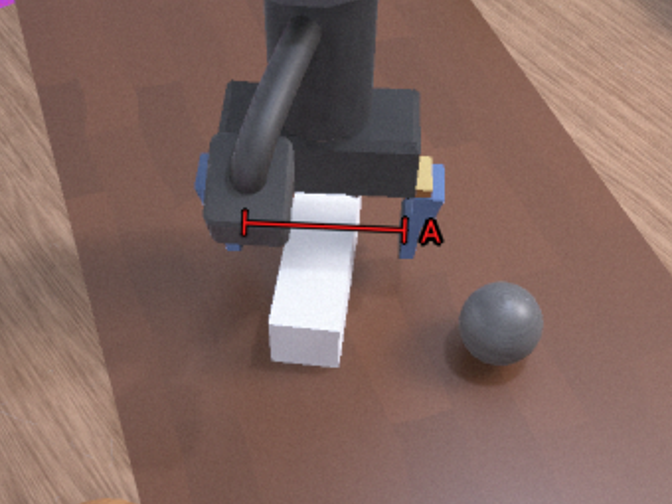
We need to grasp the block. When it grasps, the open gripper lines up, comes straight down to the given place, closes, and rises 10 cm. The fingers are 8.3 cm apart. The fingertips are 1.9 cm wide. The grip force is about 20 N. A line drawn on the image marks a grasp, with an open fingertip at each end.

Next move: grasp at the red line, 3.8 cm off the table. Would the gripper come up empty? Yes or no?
Yes
